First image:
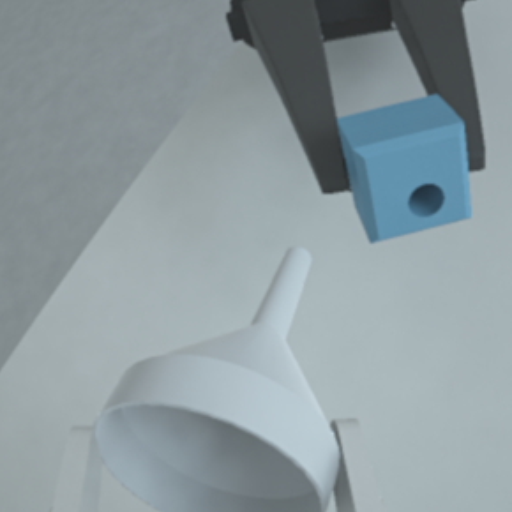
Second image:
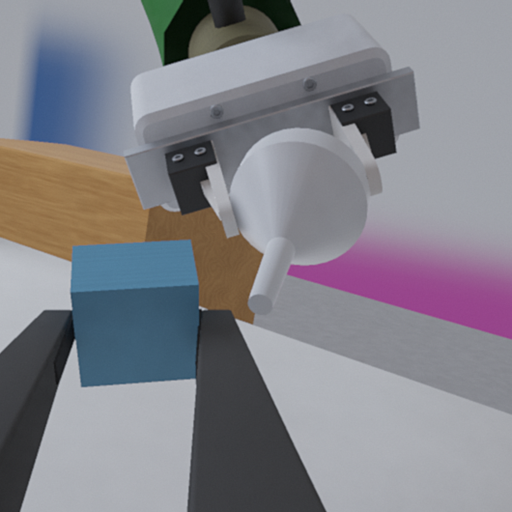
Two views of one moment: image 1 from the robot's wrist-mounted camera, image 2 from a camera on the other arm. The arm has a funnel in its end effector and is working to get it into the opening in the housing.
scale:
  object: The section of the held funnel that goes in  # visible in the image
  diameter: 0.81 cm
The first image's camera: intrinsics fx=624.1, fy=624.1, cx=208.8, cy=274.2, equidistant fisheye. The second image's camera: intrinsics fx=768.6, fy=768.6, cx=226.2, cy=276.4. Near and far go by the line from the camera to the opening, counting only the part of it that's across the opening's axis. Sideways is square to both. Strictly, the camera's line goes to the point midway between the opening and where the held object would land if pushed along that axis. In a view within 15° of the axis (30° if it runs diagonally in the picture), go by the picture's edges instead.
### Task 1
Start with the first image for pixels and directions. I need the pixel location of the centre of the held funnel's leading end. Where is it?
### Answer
[298, 257]
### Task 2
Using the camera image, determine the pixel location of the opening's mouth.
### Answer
[426, 200]
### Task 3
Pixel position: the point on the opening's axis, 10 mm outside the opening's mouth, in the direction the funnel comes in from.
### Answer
[439, 222]
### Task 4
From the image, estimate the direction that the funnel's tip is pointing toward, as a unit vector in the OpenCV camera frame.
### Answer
[0.35, -0.63, 0.69]
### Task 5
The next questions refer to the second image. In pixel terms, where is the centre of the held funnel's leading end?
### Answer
[260, 304]
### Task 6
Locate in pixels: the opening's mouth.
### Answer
[128, 297]
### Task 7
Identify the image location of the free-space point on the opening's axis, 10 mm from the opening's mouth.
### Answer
[127, 274]
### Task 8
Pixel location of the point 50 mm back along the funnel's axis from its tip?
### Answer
[295, 210]
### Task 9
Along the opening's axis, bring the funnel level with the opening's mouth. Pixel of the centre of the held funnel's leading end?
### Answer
[261, 308]
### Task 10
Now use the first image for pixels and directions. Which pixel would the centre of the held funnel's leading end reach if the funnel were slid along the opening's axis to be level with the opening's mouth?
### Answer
[297, 254]
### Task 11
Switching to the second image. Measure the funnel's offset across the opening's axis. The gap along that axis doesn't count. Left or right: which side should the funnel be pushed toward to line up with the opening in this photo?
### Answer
left
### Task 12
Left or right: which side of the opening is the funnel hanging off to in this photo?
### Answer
right
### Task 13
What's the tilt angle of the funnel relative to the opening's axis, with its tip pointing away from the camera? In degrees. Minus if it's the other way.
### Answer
-3
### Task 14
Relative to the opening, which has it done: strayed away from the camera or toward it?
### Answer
away
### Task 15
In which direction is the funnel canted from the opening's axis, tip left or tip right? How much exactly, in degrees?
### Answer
Left, 22°
